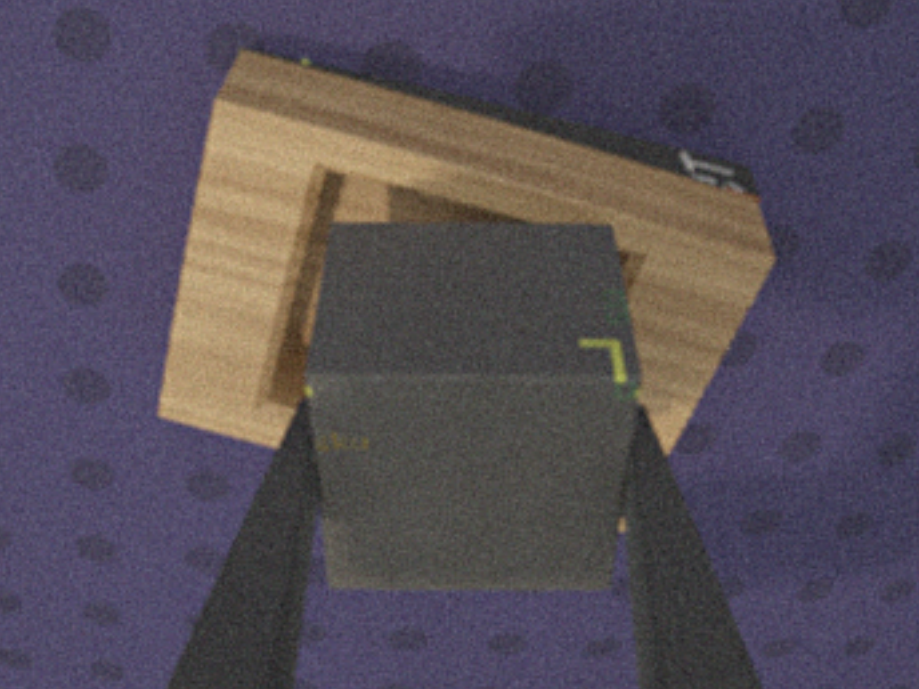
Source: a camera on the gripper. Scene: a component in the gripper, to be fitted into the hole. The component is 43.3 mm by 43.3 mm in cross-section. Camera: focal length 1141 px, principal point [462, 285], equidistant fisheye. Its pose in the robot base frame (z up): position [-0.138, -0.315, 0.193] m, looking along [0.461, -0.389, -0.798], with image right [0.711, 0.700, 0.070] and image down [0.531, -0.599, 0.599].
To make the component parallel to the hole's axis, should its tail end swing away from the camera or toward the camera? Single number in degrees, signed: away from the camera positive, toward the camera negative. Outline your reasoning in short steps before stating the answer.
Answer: Leading end at [470, 331]
30 mm back along its center line: [471, 459]
If it were straight, that would be at [461, 457]
The difference has a component of 1.5 px away from the camera
At about 5.02 px/mm, that's 1.5 / 5.02 = 0.3 mm
Its tail end leans asin(0.3 / 30) = 1° that way, so its leading end points toward the camera
=> -1
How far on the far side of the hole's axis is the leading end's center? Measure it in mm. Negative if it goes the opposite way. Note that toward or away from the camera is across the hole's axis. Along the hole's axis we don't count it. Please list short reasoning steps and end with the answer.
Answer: Leading end at [470, 331], hole at [436, 339]
Gap along the axis ≈ 2.4 mm
Pushed straight in, it lands at [470, 322]
Its miss has a component of 20.2 px toward the camera
Scale that way ≈ 4.76 px/mm
Offset = 20.2 / 4.76 = 4.2 mm
=> -4.2
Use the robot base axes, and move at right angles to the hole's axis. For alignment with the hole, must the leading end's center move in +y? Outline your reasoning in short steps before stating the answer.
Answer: Move right ≈ -5.5 mm, along [0.76, 0.64, 0.12]
Move away from the camera ≈ 4.2 mm, along [0.64, -0.77, 0.03]
y: -5.5 × 0.64 + 4.2 × -0.77 = -6.8 mm
=> no
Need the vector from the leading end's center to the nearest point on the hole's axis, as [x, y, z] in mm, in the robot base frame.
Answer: [-1.4, -6.7, -0.5]
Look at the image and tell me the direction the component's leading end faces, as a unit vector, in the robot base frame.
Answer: [0.06, 0.03, -1.00]
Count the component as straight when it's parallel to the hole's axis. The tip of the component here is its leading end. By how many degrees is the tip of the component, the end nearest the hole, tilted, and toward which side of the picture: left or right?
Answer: 3° to the left
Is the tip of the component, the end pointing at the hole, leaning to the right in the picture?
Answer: No
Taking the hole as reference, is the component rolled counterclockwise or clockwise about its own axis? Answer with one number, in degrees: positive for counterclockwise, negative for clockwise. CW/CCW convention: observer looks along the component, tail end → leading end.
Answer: 16
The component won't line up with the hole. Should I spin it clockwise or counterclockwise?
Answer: Spin it 16° clockwise.
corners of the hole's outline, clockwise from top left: [324, 174], [631, 260], [530, 476], [264, 408]
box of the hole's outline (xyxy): [264, 174, 631, 476]
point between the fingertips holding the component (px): [472, 423]
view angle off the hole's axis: 38°
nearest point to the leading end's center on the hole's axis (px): [435, 348]
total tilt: 3°
